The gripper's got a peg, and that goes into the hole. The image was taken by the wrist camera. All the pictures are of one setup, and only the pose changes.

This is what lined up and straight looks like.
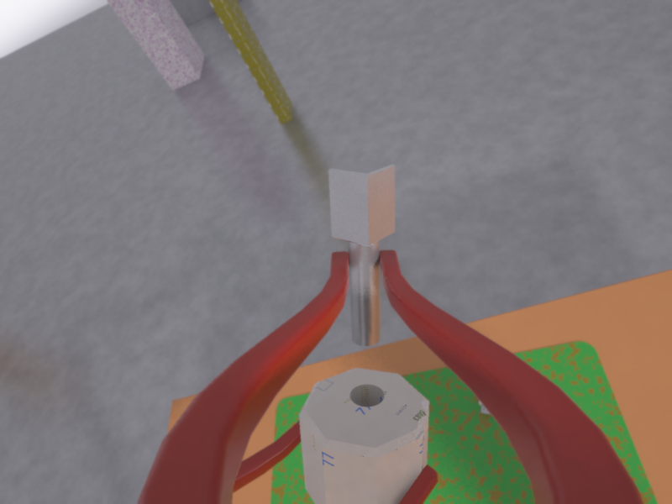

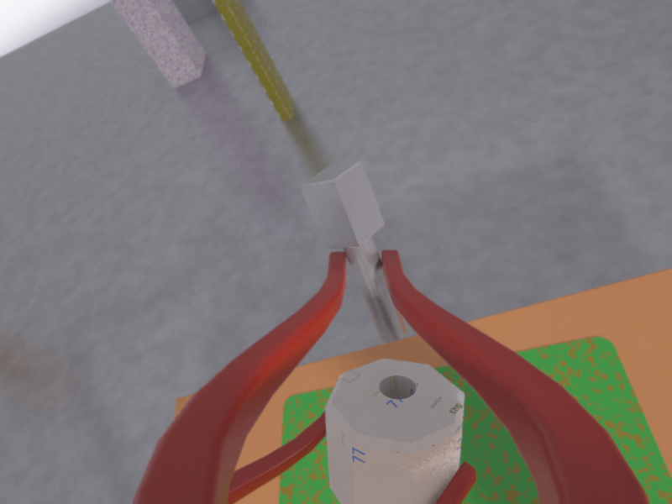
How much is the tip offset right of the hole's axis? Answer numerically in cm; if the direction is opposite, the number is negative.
-0.2

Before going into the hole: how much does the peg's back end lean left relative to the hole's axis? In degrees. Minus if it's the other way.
18
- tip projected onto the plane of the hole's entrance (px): (393, 370)

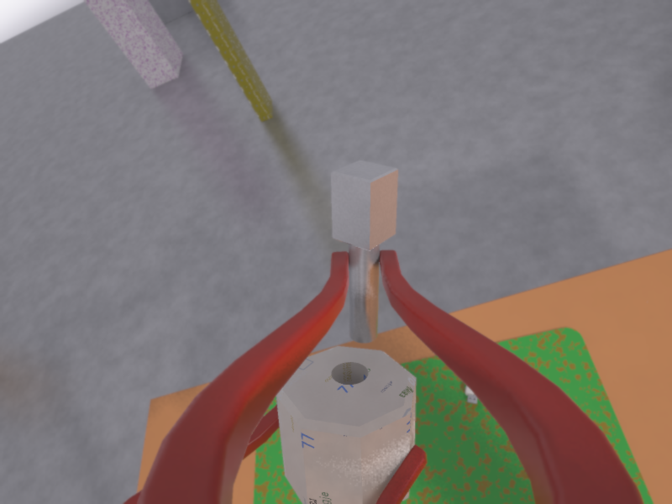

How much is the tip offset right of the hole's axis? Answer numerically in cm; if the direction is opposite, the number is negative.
0.5

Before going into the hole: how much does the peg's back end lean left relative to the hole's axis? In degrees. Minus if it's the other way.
-1
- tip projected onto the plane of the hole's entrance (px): (363, 355)

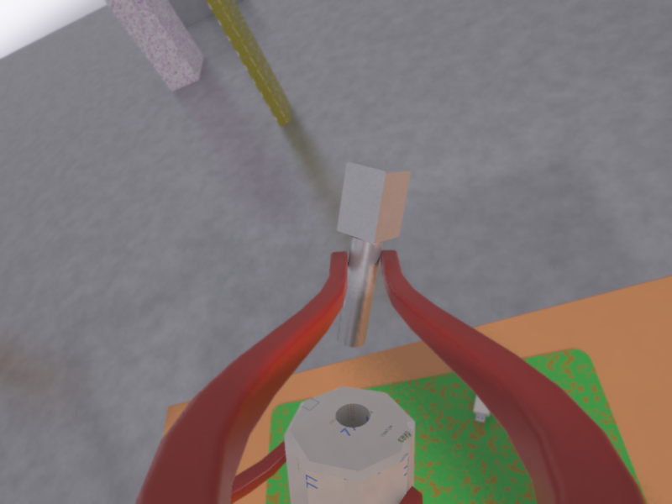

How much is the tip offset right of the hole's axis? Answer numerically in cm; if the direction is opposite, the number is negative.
0.0

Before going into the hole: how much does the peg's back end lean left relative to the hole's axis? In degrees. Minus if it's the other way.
-10
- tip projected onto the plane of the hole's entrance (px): (353, 411)

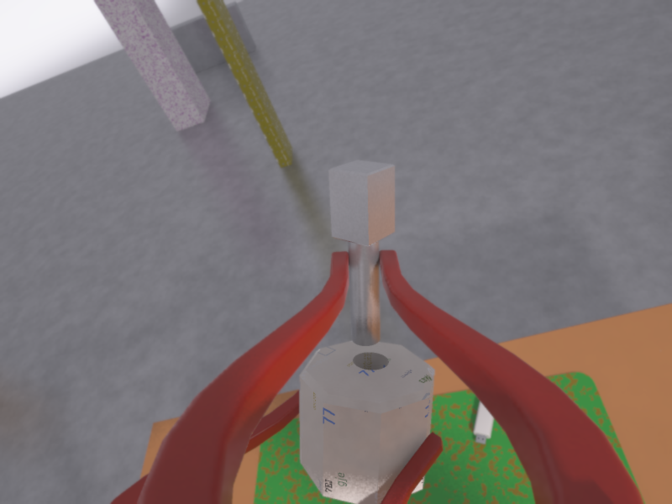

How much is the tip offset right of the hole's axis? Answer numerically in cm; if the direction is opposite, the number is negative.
-0.2

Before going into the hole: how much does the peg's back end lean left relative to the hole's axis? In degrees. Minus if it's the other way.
3
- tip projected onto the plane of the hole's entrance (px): (365, 360)

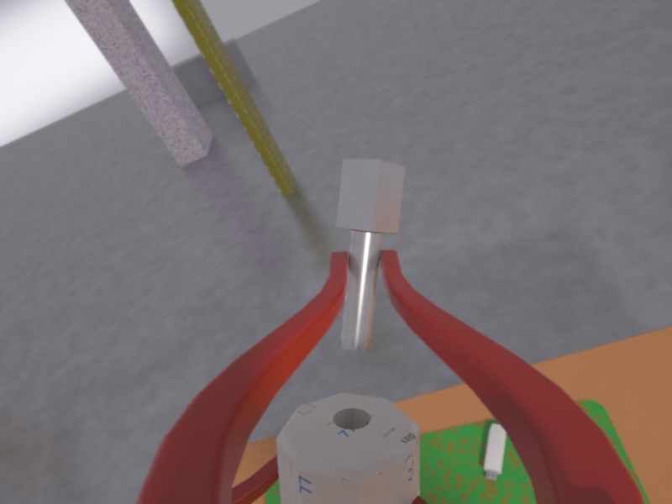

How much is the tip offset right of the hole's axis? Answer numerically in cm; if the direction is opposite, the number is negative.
0.2

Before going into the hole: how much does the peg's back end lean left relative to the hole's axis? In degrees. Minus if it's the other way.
-8
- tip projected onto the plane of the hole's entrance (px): (356, 413)

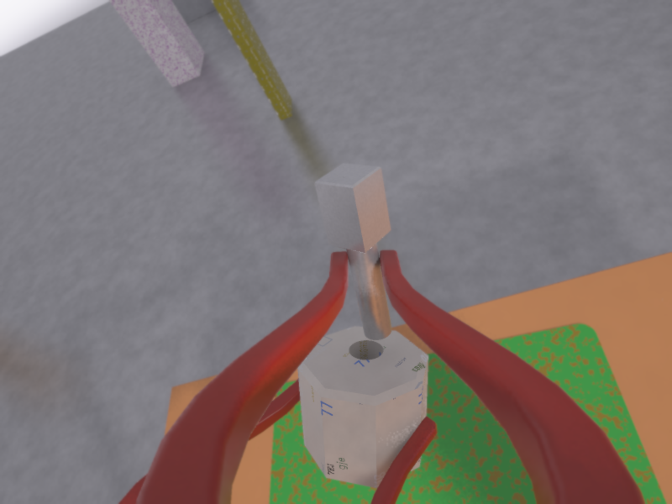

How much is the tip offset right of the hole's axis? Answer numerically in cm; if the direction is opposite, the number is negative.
0.4

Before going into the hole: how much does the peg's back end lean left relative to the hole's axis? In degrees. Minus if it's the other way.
8
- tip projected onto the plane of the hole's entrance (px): (378, 352)

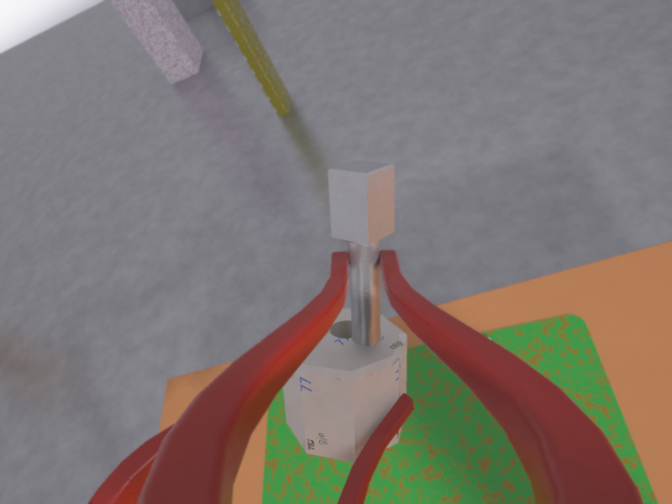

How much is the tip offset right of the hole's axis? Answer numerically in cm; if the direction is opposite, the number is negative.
0.7

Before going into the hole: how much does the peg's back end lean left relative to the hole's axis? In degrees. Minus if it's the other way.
0
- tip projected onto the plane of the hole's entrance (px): (366, 347)
